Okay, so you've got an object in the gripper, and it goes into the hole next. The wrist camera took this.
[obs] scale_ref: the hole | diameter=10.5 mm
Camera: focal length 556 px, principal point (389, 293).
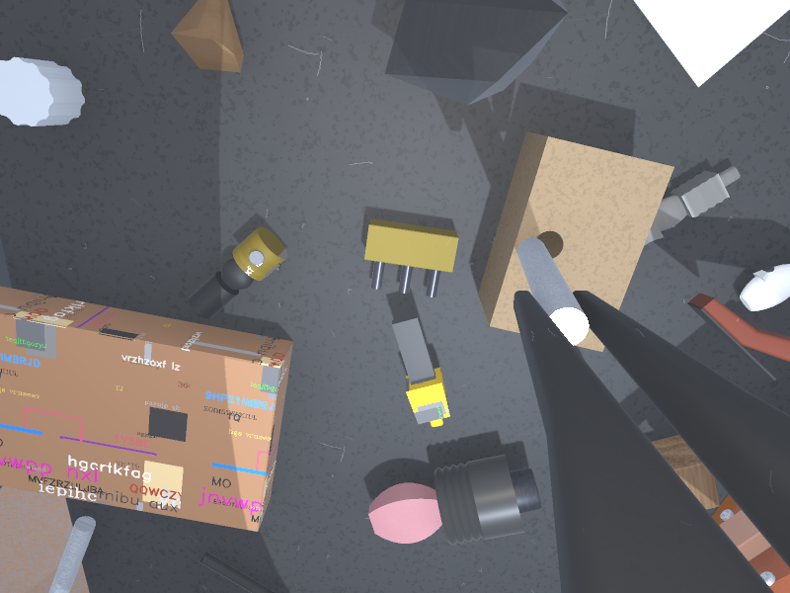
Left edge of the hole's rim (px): (533, 245)
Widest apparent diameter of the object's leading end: 29 px
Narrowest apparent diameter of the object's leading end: 26 px
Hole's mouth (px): (548, 245)
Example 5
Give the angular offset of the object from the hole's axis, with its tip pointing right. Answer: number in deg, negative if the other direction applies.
5
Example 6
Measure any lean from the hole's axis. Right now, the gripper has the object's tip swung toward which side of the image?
Right
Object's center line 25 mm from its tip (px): (540, 271)
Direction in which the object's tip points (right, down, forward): [0.12, -0.32, 0.94]
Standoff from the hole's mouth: 0.9 mm
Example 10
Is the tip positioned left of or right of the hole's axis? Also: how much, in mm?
6.1 mm left
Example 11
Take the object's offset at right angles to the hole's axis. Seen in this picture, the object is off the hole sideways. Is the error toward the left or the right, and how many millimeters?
Toward the left, 6.1 mm
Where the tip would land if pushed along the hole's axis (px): (531, 250)
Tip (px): (531, 251)
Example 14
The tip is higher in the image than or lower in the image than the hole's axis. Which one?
Lower
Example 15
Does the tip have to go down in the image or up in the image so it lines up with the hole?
Up
